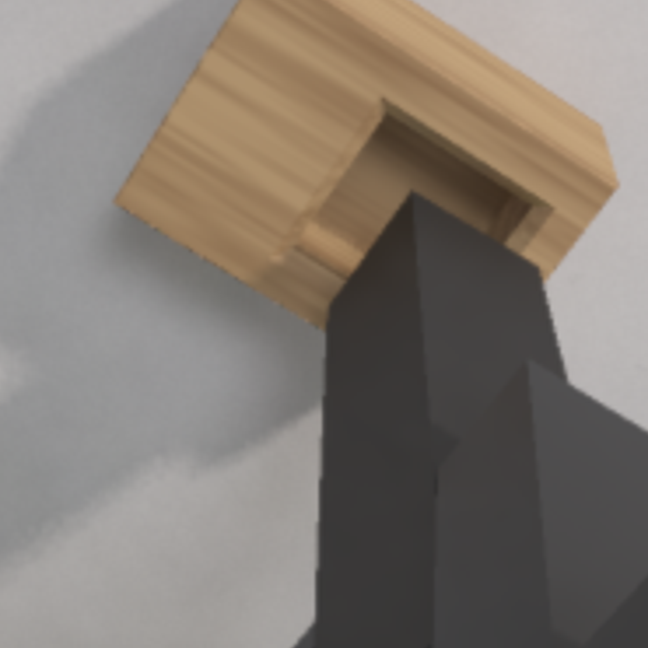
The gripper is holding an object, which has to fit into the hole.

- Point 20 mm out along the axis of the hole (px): (405, 301)
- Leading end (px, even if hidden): (432, 283)

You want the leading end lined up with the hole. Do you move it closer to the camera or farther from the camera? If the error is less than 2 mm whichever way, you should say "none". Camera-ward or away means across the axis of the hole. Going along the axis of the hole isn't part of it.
Closer

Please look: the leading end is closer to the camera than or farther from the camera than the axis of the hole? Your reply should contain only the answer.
Farther
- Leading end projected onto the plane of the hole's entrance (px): (433, 268)

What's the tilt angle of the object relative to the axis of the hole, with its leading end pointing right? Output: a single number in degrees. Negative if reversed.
-3.6

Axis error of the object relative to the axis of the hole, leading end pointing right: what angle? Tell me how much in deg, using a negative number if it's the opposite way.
-3.6
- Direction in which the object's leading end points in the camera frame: [-0.06, -0.39, 0.92]
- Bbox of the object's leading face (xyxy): [337, 195, 528, 366]
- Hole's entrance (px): (411, 233)
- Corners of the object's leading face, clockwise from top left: (413, 195), (528, 265), (450, 366), (337, 302)
